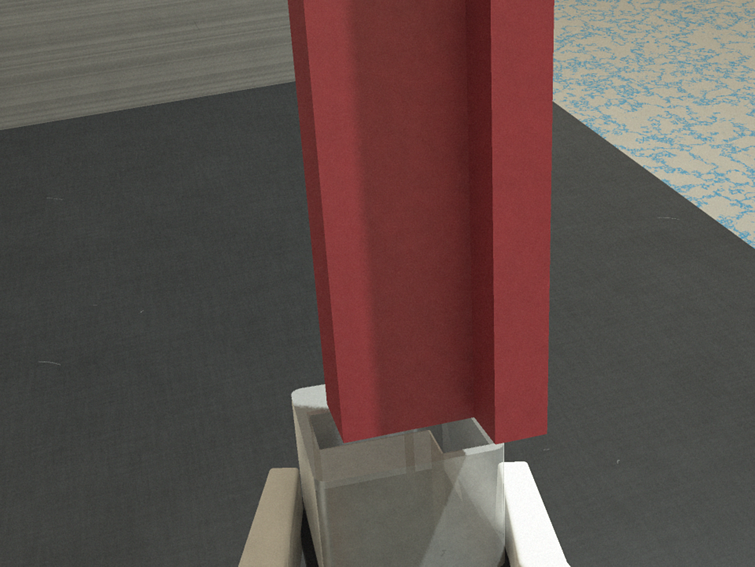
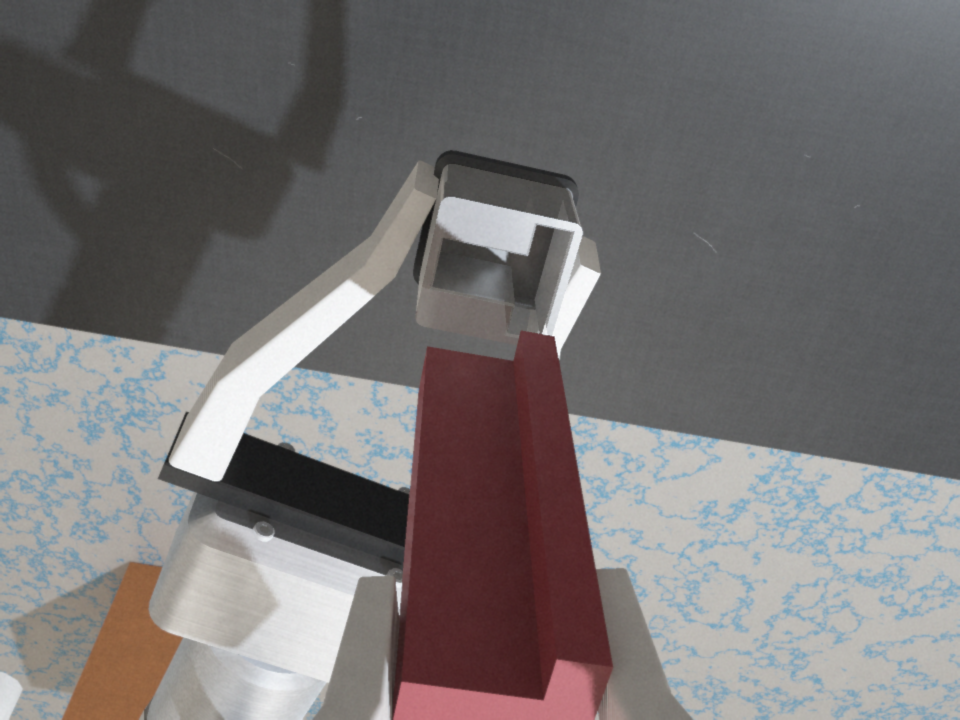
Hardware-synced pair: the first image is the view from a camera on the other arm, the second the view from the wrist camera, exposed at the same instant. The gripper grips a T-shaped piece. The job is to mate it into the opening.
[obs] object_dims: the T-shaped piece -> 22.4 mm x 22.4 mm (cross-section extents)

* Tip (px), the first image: (423, 405)

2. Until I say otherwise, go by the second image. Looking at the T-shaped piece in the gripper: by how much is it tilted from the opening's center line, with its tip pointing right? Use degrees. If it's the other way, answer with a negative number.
0
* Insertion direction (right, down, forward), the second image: [-0.01, -0.47, 0.88]

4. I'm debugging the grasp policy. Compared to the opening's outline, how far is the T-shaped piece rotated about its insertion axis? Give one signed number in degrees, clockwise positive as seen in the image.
-2°
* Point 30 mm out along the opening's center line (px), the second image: (502, 351)
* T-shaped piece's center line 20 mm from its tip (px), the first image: (415, 252)
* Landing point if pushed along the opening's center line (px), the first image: (426, 477)
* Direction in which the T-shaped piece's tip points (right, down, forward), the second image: [-0.01, -0.47, 0.88]
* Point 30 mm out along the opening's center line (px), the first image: (377, 220)
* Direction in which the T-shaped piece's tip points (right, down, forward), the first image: [0.06, 0.93, 0.35]
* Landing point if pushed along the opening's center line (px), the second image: (481, 352)
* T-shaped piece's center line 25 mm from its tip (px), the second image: (484, 454)
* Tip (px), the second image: (482, 378)

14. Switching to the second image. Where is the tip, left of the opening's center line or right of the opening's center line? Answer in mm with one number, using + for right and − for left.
-3.7

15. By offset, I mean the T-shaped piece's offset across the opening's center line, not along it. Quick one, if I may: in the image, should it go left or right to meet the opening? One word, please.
right
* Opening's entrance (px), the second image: (497, 276)
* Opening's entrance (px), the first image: (389, 416)

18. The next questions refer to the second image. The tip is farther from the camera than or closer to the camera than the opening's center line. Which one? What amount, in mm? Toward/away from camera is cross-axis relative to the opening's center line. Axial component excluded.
16.0 mm farther

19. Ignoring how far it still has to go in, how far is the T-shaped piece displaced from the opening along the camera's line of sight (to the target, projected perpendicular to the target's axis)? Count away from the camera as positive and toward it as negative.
+16.0 mm
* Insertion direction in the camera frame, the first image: [0.06, 0.93, 0.35]

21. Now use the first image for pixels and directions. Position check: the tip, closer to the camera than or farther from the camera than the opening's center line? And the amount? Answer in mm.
15.7 mm closer
